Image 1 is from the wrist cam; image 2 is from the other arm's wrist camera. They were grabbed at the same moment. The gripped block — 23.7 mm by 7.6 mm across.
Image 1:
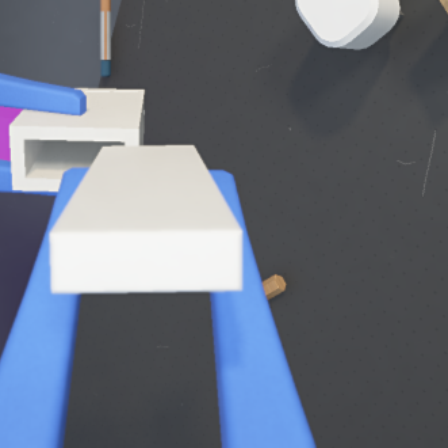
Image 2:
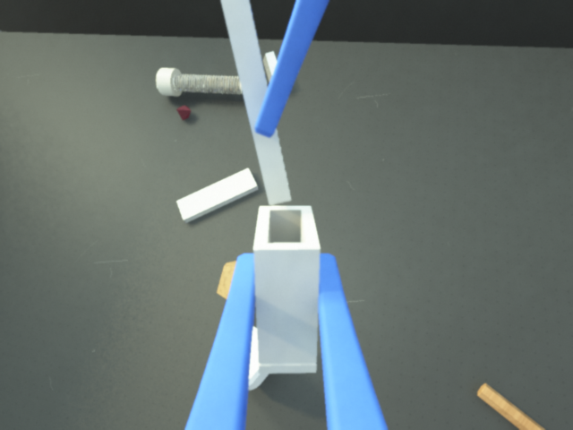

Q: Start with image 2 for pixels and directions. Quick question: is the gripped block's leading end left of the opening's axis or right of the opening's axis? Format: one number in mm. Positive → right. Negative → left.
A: -2
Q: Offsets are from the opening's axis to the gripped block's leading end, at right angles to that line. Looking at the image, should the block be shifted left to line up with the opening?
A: No
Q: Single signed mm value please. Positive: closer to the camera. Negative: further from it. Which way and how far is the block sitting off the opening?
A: -20
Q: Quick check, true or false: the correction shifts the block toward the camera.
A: True
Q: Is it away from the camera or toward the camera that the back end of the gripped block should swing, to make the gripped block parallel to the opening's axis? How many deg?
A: 1° toward
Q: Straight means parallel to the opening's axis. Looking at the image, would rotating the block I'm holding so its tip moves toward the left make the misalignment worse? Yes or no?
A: No
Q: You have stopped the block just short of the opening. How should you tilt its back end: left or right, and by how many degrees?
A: Right, 11°
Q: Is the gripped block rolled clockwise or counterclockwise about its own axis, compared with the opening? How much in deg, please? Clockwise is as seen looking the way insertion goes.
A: 2° counterclockwise
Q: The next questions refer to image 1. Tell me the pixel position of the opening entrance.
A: (74, 160)
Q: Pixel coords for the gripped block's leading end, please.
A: (148, 159)
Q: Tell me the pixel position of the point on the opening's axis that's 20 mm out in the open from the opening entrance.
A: (61, 189)
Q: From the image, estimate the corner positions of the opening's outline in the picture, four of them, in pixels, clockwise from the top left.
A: (23, 139), (125, 141), (124, 180), (25, 178)
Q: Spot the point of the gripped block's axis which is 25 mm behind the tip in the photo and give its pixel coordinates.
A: (148, 177)
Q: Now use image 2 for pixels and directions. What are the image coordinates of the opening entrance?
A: (285, 224)
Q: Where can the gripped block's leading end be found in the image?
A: (279, 193)
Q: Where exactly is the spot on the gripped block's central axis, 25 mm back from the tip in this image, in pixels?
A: (264, 125)
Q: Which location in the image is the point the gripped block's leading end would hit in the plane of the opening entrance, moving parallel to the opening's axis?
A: (279, 203)
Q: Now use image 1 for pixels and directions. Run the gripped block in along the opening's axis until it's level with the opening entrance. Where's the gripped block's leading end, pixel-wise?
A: (148, 154)
